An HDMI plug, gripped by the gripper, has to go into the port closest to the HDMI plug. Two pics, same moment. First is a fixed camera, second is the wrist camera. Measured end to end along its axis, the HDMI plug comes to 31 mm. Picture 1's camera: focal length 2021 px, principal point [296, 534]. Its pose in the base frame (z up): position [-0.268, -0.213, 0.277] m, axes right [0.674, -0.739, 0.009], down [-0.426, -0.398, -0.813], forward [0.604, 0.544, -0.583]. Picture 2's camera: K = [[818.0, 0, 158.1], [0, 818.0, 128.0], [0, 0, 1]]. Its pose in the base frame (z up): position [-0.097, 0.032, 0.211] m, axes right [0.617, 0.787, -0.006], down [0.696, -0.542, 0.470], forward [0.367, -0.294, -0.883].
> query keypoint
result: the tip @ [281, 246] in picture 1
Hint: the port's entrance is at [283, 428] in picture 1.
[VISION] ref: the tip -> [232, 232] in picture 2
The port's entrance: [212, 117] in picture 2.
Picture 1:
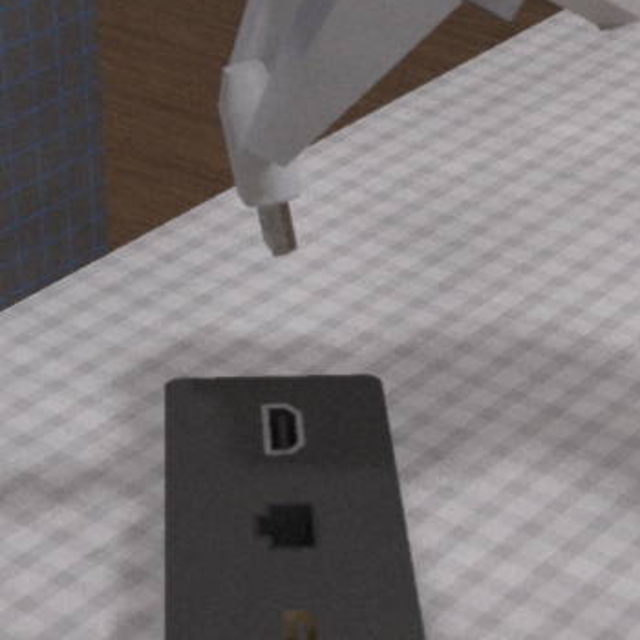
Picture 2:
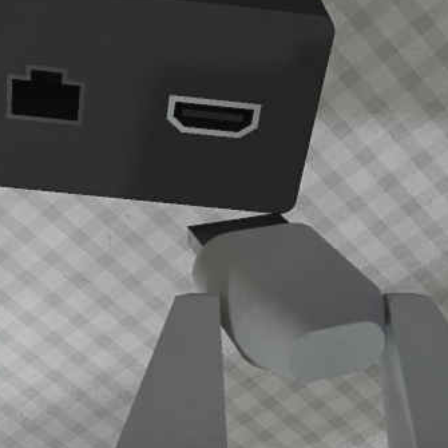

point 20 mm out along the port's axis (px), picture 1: [283, 333]
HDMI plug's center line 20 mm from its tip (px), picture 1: [257, 132]
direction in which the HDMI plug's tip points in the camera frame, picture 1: [0.20, 0.92, 0.34]
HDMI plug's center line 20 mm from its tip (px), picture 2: [293, 301]
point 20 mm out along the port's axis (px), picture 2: [219, 174]
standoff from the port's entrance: 36.7 mm
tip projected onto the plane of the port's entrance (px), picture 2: [218, 116]
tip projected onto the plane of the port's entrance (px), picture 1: [280, 426]

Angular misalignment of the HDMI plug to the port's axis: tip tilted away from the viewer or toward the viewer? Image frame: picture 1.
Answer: toward

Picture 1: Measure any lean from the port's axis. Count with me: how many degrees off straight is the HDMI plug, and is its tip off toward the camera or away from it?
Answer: 15 degrees, toward the camera.

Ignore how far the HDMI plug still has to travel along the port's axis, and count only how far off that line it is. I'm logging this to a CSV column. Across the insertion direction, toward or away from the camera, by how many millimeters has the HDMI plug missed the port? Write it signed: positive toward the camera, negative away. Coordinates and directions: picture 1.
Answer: -0.9

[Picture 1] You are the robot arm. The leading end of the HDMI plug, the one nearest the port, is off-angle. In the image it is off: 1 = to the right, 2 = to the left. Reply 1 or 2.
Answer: 1

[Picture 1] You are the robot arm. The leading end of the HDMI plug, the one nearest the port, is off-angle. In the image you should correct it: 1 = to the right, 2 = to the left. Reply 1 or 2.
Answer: 2

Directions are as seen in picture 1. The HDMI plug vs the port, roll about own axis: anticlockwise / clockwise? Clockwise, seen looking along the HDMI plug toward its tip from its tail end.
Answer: anticlockwise
